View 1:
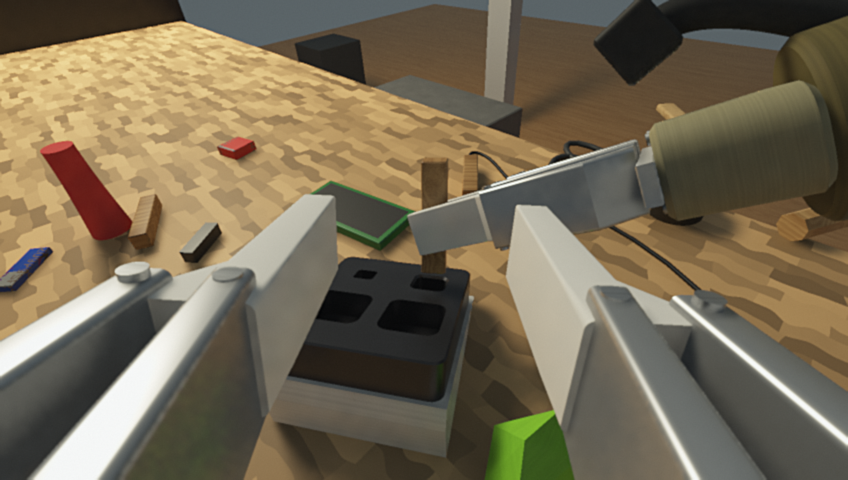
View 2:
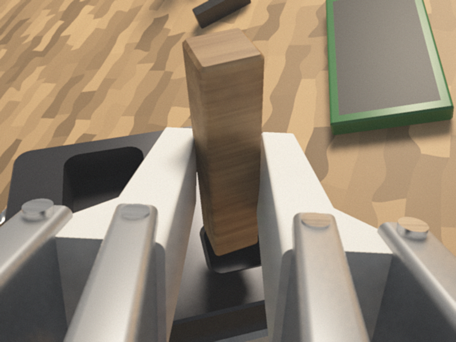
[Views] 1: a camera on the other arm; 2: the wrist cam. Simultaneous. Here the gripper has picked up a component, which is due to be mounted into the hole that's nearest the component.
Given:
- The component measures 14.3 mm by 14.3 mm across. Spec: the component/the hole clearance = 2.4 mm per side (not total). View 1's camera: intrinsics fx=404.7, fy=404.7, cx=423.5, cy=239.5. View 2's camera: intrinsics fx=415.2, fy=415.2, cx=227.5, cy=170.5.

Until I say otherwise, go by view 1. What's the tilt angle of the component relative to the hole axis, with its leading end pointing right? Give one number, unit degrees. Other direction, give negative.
2
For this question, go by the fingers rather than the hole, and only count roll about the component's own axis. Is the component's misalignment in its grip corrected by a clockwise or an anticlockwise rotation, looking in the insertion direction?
Clockwise
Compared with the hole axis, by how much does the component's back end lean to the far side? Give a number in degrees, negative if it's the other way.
-1
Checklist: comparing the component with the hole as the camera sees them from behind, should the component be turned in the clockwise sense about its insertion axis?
Yes
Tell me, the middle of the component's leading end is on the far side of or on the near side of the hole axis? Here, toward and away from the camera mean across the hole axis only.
near side
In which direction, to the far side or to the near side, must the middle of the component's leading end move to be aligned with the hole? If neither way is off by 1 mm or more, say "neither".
far side
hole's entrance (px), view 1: (429, 282)
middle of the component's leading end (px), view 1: (434, 269)
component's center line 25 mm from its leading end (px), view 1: (434, 230)
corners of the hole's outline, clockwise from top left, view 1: (418, 274), (447, 278), (441, 291), (410, 287)
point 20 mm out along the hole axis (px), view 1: (430, 252)
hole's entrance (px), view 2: (233, 243)
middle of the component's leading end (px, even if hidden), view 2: (229, 233)
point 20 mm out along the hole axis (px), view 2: (234, 207)
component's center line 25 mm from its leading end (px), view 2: (227, 181)
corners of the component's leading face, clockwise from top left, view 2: (205, 225), (240, 214), (255, 242), (218, 255)
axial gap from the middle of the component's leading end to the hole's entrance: 11 mm
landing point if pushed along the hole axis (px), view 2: (229, 251)
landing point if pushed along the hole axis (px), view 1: (433, 284)
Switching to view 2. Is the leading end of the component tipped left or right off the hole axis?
right
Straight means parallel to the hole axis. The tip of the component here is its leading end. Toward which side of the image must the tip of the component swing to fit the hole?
Left
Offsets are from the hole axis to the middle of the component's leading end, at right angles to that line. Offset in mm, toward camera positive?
3 mm
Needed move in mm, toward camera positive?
-3 mm
